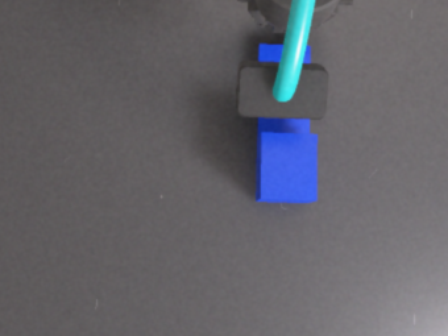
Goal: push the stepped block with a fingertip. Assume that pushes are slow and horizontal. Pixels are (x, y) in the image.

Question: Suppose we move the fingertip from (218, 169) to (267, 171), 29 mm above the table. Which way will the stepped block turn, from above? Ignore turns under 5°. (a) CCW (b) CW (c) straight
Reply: a

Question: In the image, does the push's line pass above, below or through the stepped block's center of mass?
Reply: Below it

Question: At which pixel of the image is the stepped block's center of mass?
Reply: (284, 146)

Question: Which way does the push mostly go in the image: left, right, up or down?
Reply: right
